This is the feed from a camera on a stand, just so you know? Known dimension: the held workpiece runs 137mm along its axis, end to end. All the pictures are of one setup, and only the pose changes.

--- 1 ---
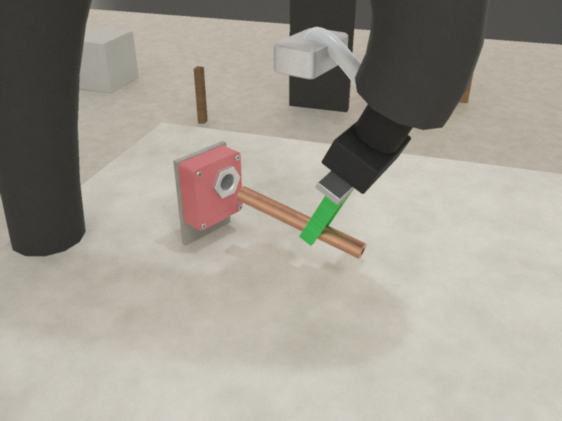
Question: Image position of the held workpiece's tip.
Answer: (241,193)
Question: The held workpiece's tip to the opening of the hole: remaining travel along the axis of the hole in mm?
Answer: 22.4 mm

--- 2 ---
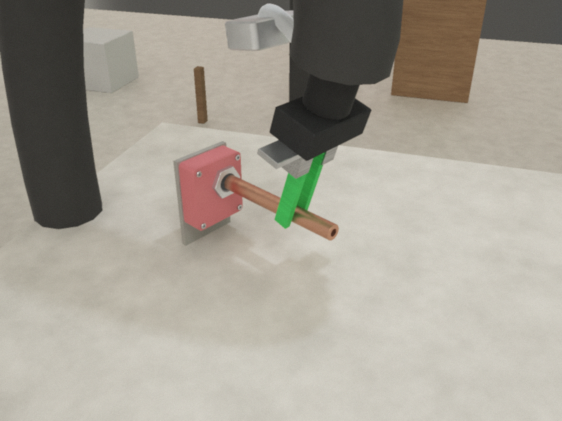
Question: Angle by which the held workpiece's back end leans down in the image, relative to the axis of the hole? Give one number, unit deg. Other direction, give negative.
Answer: 0
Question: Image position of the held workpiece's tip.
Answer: (230,182)
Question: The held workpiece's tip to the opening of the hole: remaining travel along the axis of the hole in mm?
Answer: 0.2 mm

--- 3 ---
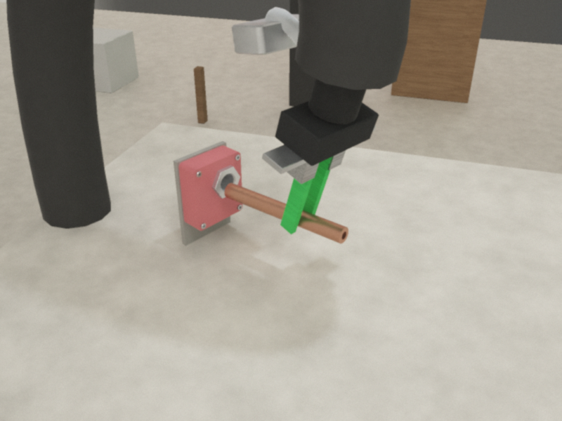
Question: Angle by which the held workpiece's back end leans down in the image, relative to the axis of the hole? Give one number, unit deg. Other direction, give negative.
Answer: -4
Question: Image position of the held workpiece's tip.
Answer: (229,190)
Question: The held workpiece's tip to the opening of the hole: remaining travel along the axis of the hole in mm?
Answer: 9.6 mm

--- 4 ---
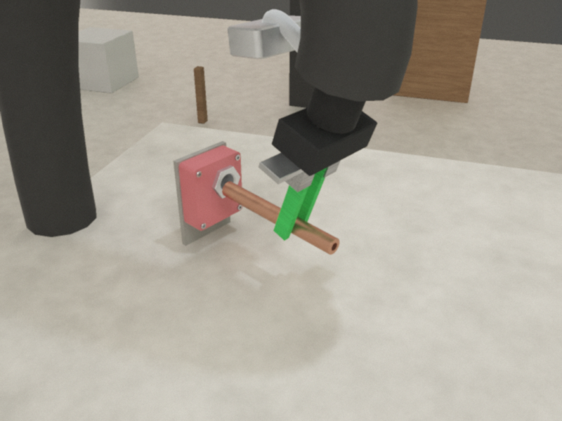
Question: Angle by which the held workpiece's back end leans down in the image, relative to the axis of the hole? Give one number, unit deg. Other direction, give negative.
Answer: 2
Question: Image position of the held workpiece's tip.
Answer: (228,188)
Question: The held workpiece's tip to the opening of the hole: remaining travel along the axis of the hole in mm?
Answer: 12.1 mm

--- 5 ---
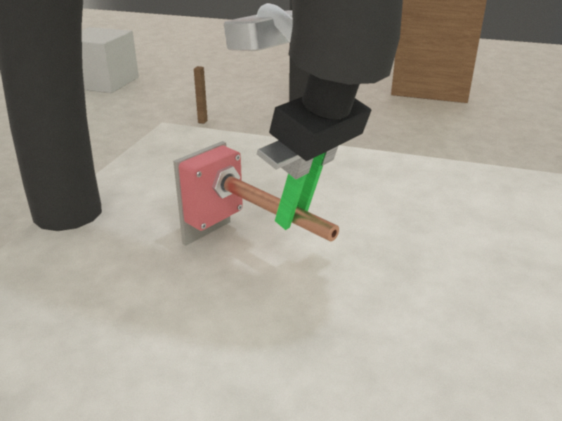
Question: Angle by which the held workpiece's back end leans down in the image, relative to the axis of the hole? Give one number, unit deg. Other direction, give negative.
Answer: 0
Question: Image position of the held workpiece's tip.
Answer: (229,183)
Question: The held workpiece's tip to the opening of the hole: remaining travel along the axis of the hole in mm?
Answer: 2.7 mm

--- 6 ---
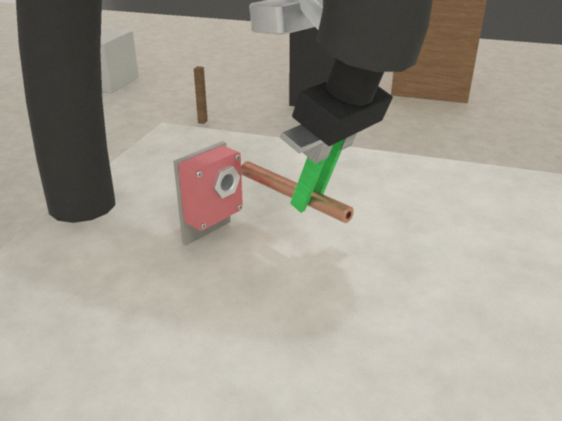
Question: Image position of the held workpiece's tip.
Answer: (246,168)
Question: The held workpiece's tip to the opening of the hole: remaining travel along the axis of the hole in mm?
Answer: 2.9 mm

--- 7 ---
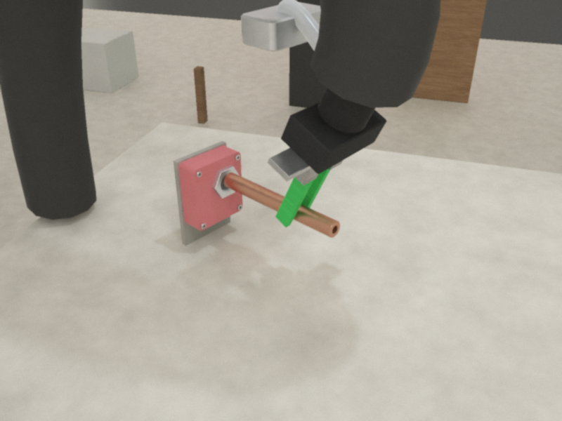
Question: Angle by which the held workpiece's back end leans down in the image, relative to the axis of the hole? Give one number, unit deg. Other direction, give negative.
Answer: 0
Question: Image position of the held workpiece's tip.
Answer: (229,179)
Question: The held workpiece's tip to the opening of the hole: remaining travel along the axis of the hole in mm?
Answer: 4.0 mm

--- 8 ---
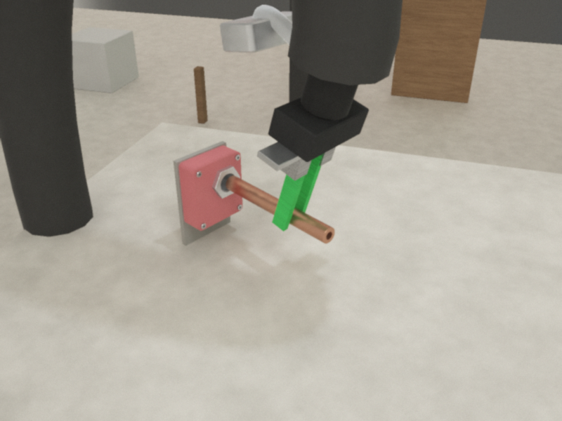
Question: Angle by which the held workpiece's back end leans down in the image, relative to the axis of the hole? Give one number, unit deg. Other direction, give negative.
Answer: 2
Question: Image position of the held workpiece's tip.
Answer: (231,182)
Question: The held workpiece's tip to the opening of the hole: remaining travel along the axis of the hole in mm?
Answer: 1.2 mm
